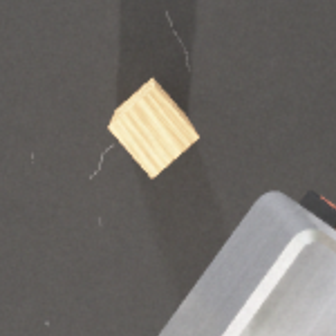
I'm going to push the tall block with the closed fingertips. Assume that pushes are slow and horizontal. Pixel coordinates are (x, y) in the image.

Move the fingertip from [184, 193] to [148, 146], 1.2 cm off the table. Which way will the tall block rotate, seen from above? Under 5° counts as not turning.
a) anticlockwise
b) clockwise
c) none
b
